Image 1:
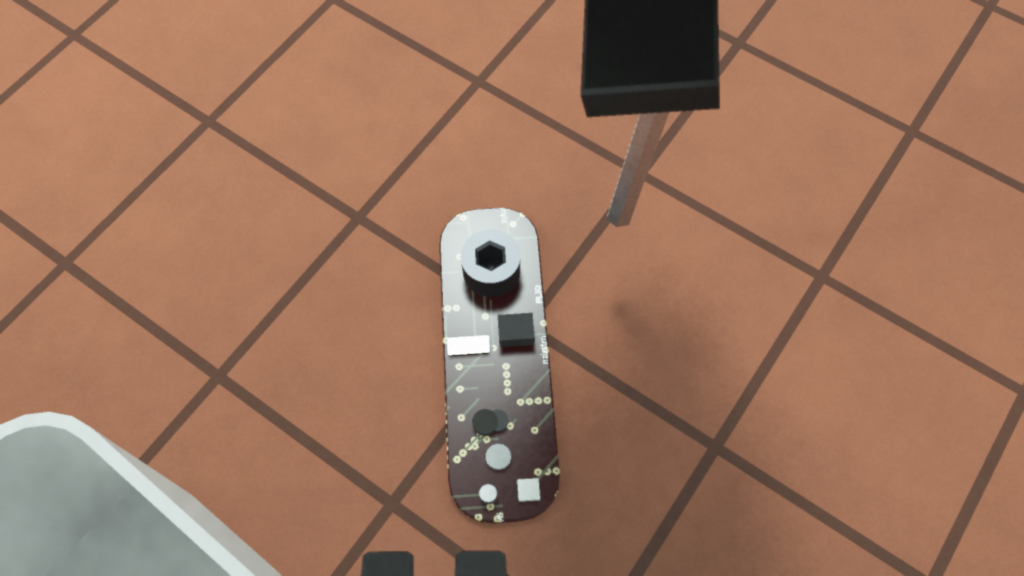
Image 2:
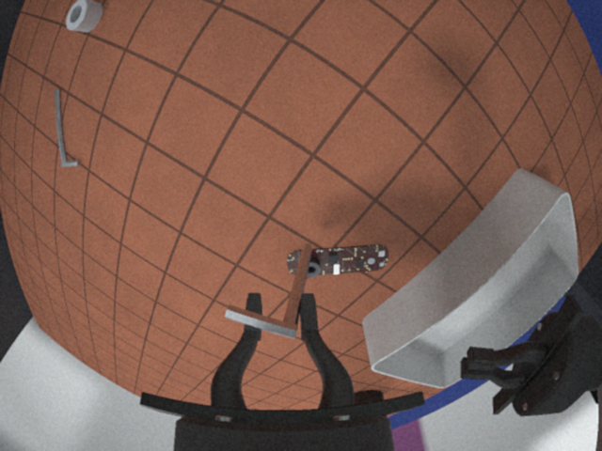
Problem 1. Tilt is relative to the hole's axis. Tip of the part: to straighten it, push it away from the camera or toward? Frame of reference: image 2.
Toward
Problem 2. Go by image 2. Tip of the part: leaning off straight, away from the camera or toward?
Away
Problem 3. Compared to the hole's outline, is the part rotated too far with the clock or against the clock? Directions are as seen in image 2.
with
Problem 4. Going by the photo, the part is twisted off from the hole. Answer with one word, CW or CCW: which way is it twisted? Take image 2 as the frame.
CW
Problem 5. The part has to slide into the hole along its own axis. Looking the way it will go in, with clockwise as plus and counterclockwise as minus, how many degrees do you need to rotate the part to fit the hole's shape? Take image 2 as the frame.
-18°
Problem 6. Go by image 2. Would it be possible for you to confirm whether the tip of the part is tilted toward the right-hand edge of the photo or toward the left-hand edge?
It is tilted toward the right-hand edge.
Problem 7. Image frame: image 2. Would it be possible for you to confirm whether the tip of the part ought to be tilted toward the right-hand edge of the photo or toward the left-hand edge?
It ought to be tilted toward the left-hand edge.
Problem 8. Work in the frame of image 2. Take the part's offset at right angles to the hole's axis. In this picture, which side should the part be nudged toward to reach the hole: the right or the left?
It should be nudged toward the right.
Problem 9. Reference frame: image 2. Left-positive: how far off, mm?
2 mm
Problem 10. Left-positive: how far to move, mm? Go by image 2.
-2 mm
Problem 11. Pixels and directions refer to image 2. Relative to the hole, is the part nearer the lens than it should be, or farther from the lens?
Nearer
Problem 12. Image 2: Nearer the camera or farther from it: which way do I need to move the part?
Farther from it.
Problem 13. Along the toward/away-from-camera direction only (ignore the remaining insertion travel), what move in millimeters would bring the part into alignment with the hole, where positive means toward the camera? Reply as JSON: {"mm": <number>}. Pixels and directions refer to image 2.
{"mm": -32}
